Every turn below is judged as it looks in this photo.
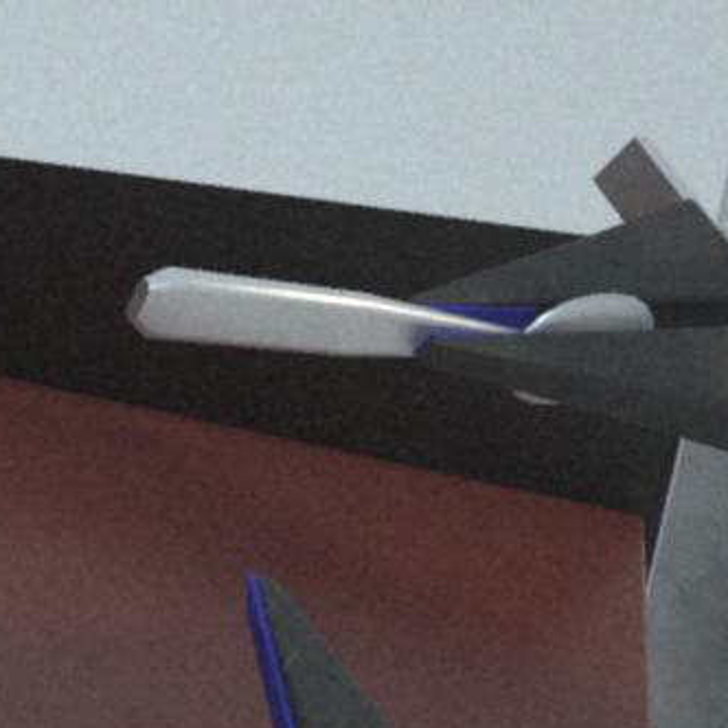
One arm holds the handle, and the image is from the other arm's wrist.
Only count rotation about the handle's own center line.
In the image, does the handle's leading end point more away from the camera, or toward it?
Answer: toward
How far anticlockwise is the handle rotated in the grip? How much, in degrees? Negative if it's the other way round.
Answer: +15
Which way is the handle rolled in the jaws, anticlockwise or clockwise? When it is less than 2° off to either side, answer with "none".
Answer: anticlockwise
